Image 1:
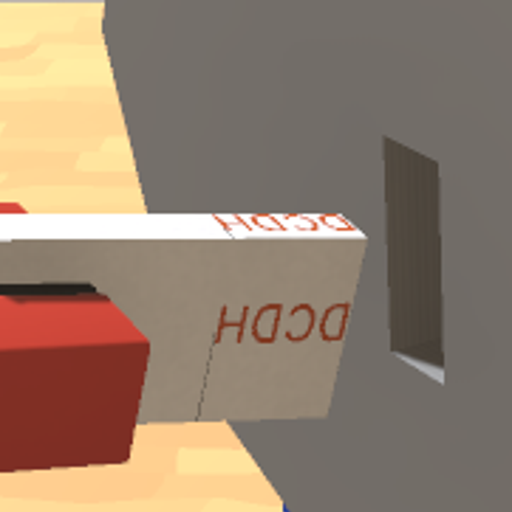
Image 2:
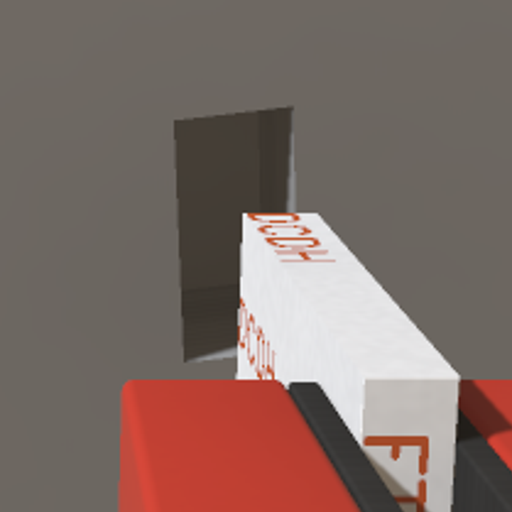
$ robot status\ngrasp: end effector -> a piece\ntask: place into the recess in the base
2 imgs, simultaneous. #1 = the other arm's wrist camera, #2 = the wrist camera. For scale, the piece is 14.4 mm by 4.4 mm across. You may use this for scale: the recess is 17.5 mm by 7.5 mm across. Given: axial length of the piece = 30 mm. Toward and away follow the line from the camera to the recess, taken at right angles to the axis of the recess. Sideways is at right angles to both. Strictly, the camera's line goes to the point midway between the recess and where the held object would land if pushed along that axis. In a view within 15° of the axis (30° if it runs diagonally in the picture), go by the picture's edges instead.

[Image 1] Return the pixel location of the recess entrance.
[413, 260]
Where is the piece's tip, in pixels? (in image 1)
[333, 316]
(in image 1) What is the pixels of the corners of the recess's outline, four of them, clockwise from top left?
[383, 135], [438, 162], [444, 385], [390, 352]
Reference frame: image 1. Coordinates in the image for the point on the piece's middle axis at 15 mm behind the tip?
[149, 319]
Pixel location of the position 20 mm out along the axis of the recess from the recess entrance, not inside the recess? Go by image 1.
[174, 325]
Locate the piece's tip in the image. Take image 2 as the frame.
[274, 327]
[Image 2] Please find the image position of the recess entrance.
[237, 238]
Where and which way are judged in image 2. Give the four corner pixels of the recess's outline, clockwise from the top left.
[173, 120], [293, 106], [297, 349], [183, 362]
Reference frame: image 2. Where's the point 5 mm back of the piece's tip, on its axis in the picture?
[292, 353]
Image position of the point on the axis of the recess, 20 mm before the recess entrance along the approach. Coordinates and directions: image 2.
[324, 408]
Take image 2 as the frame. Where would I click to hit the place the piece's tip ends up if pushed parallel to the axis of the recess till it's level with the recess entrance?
[246, 270]
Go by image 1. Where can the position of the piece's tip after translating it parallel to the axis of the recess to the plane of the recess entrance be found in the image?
[418, 292]
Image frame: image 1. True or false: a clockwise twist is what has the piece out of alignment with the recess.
True
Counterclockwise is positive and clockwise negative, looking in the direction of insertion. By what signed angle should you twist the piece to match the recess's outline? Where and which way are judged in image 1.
+6°
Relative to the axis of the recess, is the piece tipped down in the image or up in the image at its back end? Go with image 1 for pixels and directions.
up
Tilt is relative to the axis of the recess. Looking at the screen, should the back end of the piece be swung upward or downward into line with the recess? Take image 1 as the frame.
downward
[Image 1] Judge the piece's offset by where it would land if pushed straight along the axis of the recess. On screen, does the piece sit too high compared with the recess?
No
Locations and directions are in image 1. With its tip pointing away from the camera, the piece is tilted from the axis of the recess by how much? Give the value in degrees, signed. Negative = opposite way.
3
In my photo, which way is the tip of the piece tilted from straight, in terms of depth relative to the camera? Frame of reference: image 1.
Away from the camera
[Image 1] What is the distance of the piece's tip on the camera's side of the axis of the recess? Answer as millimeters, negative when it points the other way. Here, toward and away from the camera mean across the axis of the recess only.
-0.6
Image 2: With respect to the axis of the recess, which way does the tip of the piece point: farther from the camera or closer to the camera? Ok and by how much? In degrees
farther, 13°
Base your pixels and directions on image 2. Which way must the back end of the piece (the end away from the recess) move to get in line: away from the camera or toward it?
Away from the camera
